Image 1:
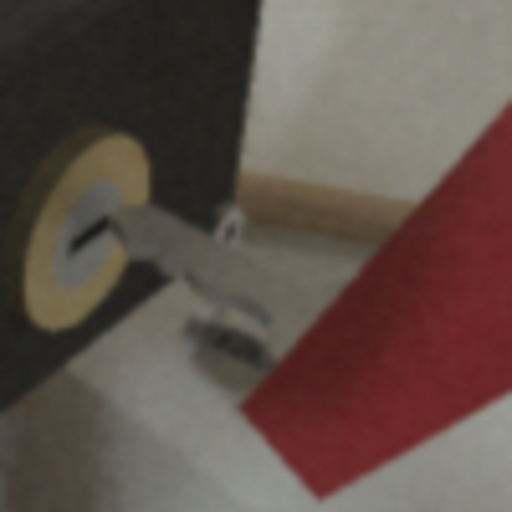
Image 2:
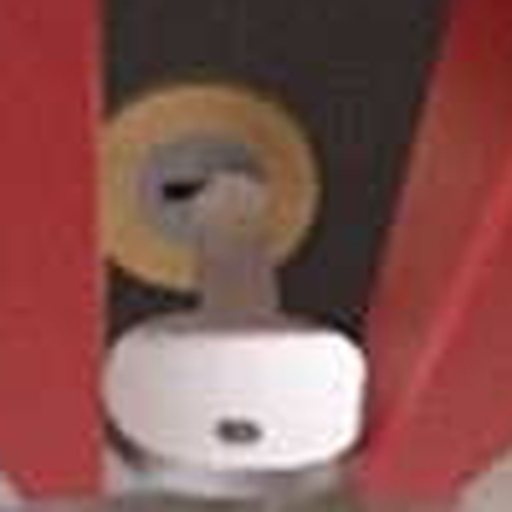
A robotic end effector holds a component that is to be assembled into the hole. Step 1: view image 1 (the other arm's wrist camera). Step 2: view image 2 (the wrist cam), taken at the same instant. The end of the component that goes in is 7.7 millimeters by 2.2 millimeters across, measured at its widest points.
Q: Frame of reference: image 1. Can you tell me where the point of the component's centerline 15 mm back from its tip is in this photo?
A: (211, 270)
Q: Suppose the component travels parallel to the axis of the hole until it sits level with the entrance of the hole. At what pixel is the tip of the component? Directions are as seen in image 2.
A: (227, 176)
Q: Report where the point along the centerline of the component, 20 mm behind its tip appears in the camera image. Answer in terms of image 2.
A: (232, 288)
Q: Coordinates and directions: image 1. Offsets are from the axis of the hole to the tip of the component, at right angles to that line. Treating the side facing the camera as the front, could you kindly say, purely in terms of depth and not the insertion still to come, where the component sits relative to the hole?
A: Behind it
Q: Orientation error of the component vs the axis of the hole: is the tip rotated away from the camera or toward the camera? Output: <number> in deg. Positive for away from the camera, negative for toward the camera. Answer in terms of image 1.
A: 1
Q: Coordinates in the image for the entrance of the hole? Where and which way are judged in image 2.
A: (199, 191)
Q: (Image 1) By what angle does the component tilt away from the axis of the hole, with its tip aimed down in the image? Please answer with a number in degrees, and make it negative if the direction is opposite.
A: -3
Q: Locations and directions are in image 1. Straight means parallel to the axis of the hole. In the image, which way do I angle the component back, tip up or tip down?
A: Tip down
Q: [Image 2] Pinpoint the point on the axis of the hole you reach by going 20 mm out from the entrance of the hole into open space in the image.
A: (208, 290)
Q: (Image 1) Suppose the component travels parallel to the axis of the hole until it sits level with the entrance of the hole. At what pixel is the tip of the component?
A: (103, 212)
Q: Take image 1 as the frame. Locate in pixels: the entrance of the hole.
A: (88, 235)
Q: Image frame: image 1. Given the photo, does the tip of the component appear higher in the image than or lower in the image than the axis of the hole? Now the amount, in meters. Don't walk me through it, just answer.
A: higher, 0.0032 m
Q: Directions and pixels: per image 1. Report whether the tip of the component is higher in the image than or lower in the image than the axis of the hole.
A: higher
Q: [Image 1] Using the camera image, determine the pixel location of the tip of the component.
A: (113, 216)
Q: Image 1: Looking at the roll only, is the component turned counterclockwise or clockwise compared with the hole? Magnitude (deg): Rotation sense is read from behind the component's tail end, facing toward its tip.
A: 0 deg
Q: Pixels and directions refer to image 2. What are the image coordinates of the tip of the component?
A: (228, 182)
